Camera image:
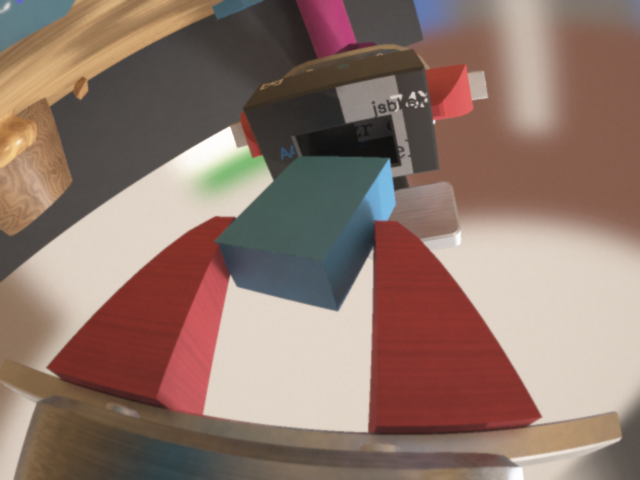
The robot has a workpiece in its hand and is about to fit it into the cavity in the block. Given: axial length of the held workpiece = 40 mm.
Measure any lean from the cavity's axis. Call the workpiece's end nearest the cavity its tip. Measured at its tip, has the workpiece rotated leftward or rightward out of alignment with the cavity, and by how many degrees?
Rightward, 21°
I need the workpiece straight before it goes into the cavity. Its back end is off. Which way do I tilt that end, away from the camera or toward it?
Toward the camera.
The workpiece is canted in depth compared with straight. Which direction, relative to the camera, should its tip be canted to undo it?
Away from the camera
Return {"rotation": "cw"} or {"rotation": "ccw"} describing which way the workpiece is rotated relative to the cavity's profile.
{"rotation": "cw"}
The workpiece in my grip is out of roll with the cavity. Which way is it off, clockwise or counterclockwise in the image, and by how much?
Clockwise, by 3°.
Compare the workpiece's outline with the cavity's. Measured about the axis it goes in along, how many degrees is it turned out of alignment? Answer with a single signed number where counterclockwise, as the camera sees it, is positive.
-3 degrees
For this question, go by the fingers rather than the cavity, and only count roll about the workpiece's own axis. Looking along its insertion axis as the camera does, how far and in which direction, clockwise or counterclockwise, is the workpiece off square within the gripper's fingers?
It's 12° counterclockwise off square in the fingers.
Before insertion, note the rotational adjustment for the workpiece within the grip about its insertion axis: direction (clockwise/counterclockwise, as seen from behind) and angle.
Clockwise, 12°
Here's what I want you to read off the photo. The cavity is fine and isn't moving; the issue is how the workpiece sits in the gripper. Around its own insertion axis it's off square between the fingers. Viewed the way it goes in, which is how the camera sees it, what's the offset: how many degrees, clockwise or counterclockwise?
12 degrees counterclockwise
